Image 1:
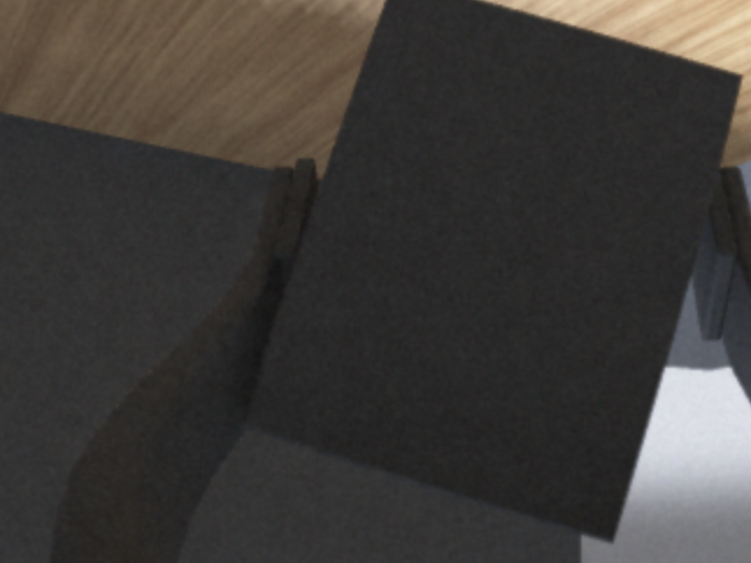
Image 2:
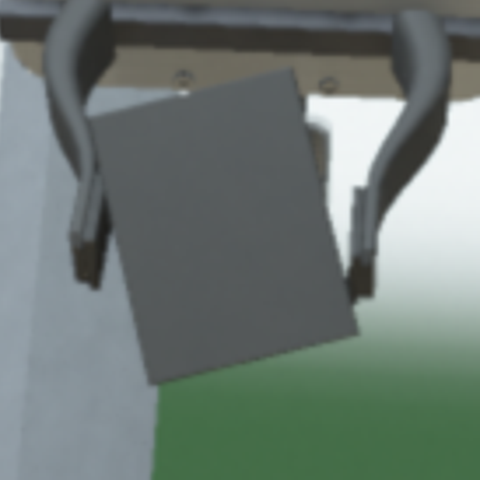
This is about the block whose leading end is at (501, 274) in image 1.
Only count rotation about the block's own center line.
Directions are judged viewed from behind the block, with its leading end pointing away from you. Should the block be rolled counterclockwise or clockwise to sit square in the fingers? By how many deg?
Counterclockwise, 17 deg
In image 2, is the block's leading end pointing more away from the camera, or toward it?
Toward
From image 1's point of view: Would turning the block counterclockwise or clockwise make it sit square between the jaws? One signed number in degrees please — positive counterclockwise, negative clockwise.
17
